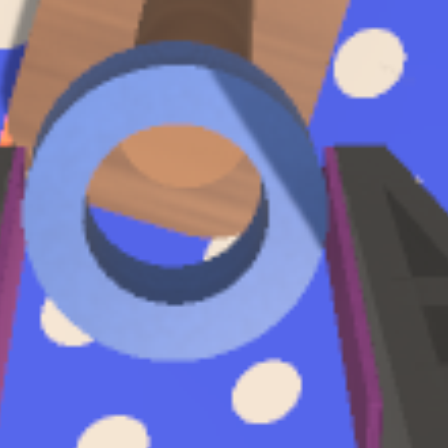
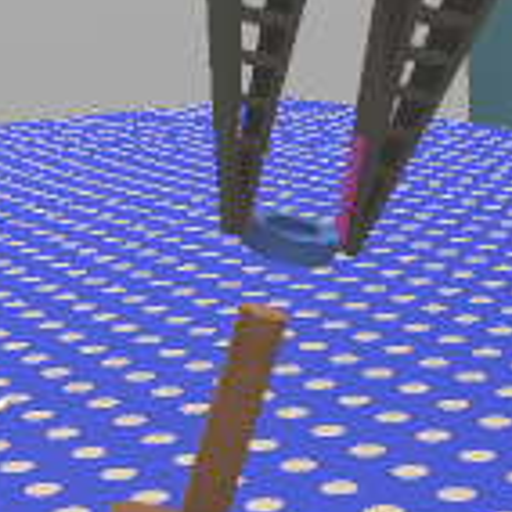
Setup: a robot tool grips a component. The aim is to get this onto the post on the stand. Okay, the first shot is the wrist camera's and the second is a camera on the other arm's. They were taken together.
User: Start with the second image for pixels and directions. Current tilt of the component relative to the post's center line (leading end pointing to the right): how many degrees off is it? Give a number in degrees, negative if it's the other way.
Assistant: 3
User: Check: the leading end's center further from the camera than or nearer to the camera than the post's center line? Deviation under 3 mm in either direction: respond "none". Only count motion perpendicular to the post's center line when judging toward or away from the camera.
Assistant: none
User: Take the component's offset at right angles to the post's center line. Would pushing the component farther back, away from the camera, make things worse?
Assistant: No
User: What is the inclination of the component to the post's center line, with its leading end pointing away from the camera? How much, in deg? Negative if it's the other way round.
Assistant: 6
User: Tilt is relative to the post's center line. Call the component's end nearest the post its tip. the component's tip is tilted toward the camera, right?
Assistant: no
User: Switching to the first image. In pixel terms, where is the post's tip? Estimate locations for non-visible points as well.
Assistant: [183, 124]
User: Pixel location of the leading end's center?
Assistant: [173, 181]
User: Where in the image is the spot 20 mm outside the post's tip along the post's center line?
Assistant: [163, 277]
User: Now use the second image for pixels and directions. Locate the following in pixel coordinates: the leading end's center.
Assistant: [286, 250]
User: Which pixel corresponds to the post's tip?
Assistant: [264, 311]
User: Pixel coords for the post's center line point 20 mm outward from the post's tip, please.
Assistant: [297, 208]
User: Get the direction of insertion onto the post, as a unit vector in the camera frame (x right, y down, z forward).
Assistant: [-0.32, 0.93, 0.17]
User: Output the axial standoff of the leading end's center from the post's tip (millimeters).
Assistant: 12.3 mm
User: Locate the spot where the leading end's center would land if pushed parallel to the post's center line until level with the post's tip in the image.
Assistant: [266, 314]
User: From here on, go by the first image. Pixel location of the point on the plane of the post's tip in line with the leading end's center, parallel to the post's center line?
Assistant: [184, 98]
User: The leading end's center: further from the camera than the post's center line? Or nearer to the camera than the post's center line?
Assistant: Nearer
